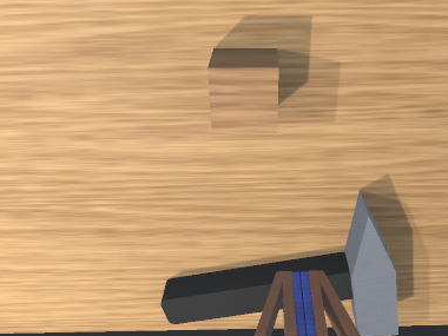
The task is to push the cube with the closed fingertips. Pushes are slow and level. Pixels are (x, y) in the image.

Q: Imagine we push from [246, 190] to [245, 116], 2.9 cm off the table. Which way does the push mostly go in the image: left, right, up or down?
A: up

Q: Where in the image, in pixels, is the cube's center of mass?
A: [244, 89]

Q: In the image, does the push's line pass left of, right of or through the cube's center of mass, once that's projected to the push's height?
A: Through it

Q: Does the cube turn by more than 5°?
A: No.
